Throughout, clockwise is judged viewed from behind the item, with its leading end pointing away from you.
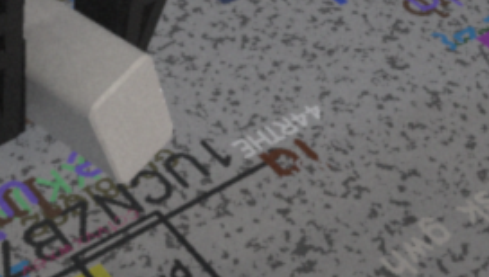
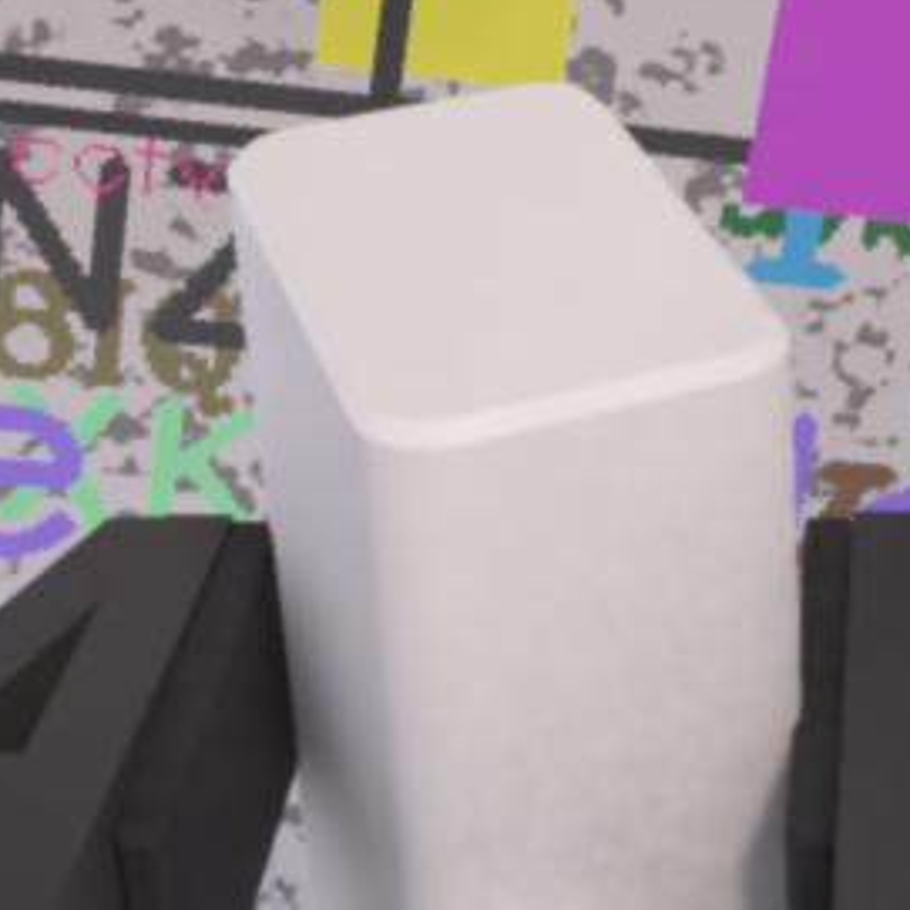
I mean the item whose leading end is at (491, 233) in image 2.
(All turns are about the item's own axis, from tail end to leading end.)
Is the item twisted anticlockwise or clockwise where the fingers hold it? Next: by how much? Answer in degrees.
clockwise, 24 degrees
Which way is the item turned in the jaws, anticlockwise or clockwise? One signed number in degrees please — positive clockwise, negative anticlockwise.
24
